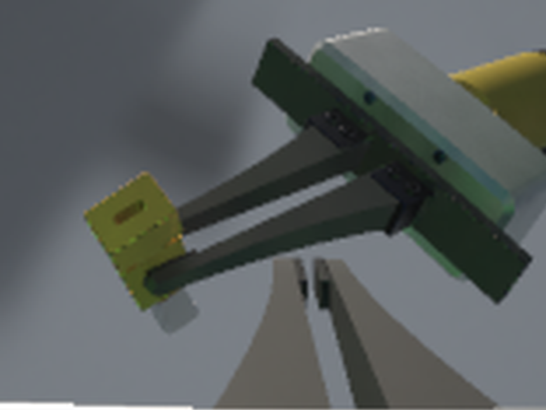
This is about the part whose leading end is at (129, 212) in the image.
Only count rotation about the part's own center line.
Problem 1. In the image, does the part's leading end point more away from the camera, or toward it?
toward
